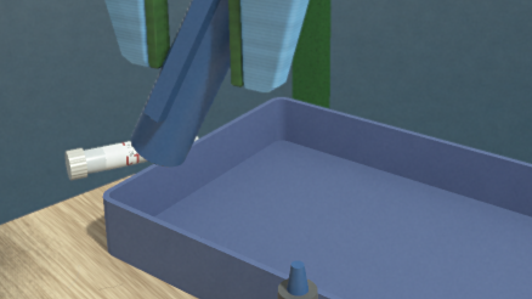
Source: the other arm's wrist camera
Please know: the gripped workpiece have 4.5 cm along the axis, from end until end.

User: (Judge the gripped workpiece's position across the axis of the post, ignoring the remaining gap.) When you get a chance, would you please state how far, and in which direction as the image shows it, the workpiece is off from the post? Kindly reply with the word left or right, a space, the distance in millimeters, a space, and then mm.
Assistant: left 26 mm
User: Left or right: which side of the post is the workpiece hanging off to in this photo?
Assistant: left
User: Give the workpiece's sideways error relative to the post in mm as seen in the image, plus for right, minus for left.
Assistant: -26 mm
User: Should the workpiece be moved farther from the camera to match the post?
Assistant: No
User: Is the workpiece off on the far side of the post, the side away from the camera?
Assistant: Yes
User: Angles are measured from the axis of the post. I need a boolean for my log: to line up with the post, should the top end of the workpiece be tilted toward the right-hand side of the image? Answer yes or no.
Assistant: no
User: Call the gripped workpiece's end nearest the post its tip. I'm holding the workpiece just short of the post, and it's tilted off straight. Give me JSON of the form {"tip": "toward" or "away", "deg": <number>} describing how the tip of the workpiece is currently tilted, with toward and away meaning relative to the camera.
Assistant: {"tip": "away", "deg": 6}
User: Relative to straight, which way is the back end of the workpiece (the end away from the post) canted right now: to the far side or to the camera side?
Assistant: Camera side
